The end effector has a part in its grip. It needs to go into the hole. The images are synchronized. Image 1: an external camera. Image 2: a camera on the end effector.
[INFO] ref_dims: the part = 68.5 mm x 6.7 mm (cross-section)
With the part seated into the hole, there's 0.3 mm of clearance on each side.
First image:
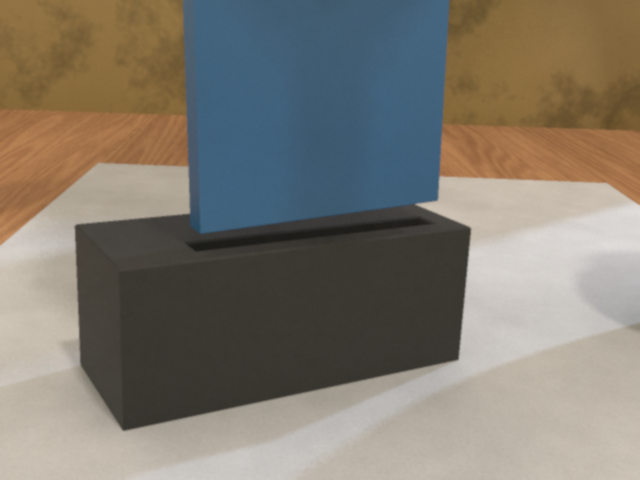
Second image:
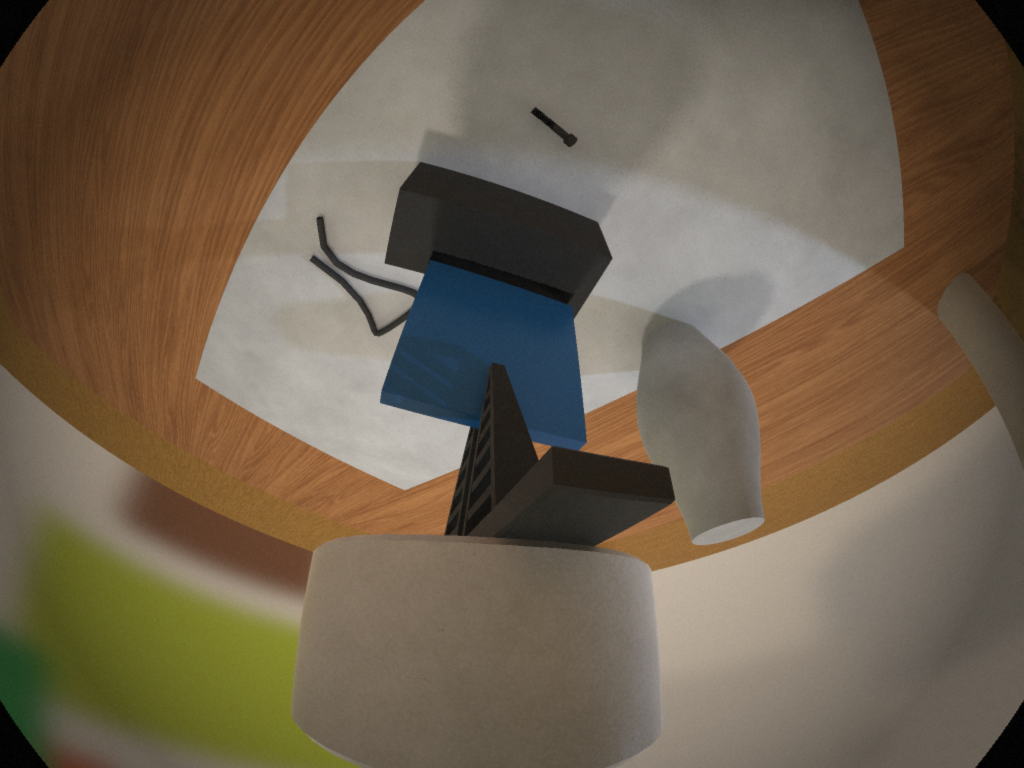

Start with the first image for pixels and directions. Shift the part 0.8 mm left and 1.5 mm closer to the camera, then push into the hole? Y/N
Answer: No. That move goes the wrong way. Move the part 0.8 mm left and 1.5 mm farther from the camera. Then push it straight in.

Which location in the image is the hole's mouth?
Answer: (317, 232)

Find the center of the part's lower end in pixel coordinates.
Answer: (321, 213)

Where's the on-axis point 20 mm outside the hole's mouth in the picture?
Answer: (320, 156)

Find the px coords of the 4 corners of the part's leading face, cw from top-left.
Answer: (190, 227), (423, 195), (438, 201), (200, 234)

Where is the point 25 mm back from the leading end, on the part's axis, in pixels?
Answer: (322, 115)

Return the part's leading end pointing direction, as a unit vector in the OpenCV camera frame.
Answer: [-0.01, 0.95, 0.30]

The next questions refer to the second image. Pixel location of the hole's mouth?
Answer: (502, 278)

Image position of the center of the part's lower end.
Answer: (501, 287)

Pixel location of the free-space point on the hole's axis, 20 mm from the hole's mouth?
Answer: (501, 304)

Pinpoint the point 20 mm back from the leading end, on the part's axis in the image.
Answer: (498, 314)

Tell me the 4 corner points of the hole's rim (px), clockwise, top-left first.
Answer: (432, 250), (573, 294), (566, 305), (428, 263)

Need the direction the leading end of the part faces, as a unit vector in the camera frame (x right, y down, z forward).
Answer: [0.04, -0.76, 0.65]

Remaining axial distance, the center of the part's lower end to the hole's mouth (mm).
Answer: 5.5 mm

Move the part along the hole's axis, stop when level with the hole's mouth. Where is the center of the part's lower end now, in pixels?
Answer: (501, 281)

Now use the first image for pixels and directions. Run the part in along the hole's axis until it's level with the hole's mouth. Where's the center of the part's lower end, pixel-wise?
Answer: (320, 234)

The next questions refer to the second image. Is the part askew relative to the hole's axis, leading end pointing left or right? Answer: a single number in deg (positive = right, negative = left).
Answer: 2

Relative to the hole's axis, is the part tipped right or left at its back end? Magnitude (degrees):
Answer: 2° left

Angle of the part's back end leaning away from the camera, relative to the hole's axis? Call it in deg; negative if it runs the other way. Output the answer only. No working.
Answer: -1

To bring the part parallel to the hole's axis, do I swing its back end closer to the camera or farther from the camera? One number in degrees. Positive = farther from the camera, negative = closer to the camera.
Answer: 1
